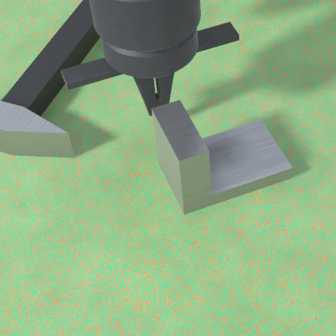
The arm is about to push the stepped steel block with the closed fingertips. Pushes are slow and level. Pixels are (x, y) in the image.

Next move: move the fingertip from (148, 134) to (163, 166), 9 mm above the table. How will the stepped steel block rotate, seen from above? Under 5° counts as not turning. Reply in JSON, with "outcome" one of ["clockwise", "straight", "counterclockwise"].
{"outcome": "counterclockwise"}
